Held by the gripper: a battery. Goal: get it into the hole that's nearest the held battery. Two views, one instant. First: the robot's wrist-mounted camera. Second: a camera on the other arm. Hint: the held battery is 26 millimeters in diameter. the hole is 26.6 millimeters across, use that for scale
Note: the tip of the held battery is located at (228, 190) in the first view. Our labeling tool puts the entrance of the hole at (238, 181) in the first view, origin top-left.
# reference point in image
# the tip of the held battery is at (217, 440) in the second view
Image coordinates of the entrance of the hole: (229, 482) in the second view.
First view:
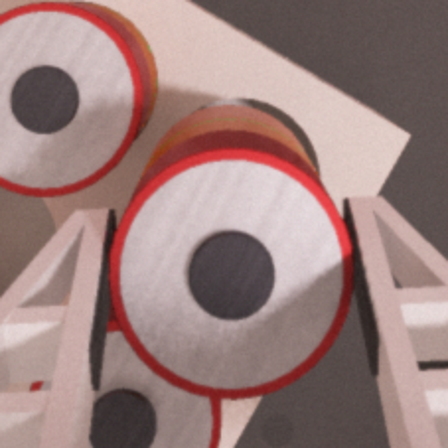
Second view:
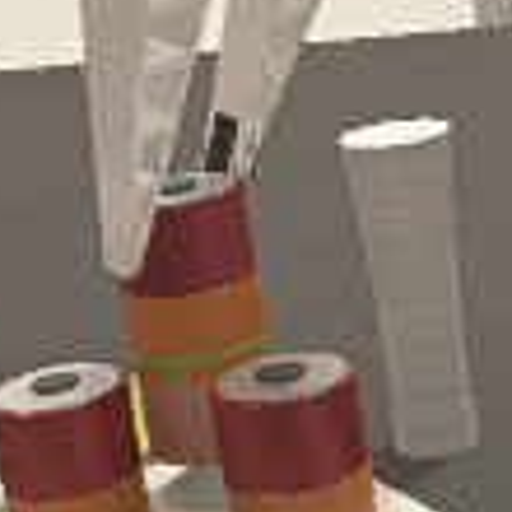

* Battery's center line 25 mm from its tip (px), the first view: (229, 224)
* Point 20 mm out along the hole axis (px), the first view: (241, 204)
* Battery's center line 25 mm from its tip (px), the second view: (195, 317)
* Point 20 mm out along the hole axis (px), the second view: (213, 386)
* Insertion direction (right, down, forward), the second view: [0.15, 0.96, 0.24]
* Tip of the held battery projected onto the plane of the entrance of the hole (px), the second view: (224, 486)
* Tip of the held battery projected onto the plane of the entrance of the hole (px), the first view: (228, 180)
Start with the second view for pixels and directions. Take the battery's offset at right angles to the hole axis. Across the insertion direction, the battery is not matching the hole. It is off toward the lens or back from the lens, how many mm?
Toward the lens, 1.3 mm.
